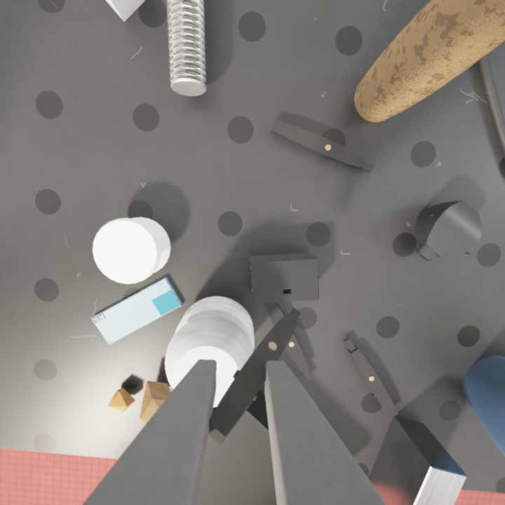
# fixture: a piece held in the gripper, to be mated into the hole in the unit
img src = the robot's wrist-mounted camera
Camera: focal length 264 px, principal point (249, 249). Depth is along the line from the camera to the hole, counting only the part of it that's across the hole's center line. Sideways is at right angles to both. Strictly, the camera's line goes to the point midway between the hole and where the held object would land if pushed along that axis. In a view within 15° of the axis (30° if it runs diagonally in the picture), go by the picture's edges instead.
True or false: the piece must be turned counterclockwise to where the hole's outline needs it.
True
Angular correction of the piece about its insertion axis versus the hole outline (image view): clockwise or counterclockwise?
counterclockwise
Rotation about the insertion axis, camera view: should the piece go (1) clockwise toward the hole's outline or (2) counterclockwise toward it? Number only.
2
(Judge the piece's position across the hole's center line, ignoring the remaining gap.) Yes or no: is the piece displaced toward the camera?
No
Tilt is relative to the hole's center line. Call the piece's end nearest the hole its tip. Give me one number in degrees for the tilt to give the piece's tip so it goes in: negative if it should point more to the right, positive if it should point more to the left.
+33°
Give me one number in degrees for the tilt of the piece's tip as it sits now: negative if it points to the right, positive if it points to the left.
-33°
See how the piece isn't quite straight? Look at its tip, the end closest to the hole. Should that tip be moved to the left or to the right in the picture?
Left
